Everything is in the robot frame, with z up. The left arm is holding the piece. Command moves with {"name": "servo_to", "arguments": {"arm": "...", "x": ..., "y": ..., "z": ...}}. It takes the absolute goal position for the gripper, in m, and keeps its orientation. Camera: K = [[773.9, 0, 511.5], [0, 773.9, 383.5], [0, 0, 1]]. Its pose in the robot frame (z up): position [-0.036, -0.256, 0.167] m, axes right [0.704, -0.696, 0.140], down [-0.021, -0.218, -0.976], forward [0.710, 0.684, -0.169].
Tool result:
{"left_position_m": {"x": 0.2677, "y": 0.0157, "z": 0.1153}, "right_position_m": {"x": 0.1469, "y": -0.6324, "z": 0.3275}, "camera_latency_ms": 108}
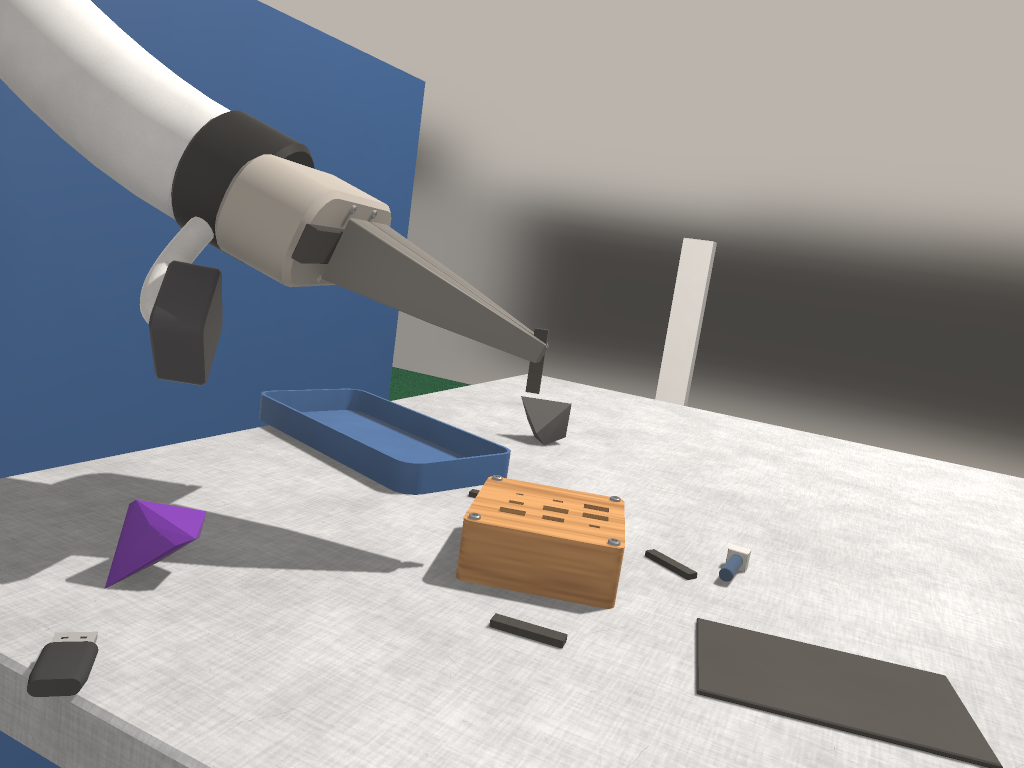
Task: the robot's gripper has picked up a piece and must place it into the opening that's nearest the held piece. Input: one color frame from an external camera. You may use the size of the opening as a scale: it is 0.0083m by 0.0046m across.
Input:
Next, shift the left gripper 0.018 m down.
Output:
{"name": "servo_to", "arguments": {"arm": "left", "x": 0.2677, "y": 0.0157, "z": 0.0973}}
